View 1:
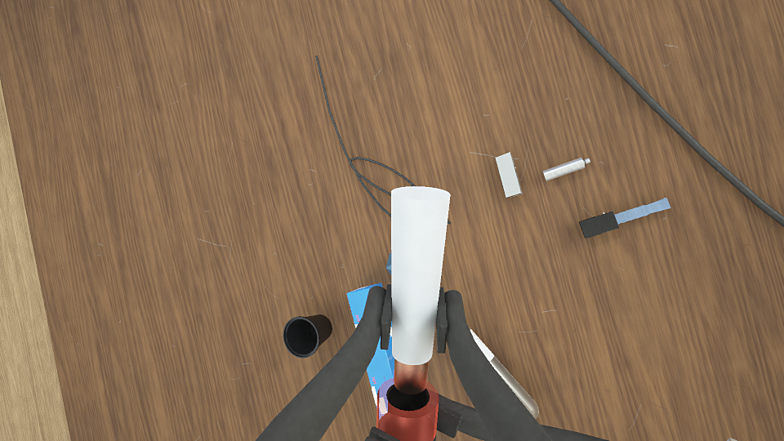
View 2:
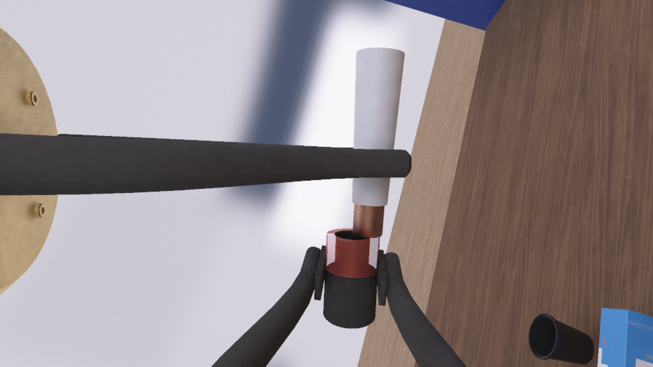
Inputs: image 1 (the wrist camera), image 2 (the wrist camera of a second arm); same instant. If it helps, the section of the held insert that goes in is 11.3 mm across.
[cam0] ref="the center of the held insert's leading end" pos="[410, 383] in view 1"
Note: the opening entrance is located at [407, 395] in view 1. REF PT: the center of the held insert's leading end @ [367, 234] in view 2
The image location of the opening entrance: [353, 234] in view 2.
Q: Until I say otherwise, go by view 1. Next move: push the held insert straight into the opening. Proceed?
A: No. Shift the held insert 0.6 mm to the left and 5.5 mm nearer to the camera. Then push it straight in.
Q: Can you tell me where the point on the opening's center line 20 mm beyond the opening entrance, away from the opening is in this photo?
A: [410, 342]
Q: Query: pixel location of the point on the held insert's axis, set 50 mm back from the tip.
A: [417, 245]
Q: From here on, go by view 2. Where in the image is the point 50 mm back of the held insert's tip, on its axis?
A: [376, 100]
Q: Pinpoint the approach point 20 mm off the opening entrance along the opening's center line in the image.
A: [355, 182]
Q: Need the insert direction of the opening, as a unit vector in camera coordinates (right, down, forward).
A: [-0.04, 0.99, 0.12]
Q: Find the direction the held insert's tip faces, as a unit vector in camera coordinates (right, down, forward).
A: [-0.06, 0.99, 0.12]
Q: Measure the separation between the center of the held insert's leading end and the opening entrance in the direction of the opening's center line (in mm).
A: 0.2 mm
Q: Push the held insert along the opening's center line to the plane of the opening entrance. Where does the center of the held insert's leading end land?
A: [367, 234]
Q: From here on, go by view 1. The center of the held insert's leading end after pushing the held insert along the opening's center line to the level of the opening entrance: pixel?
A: [410, 384]
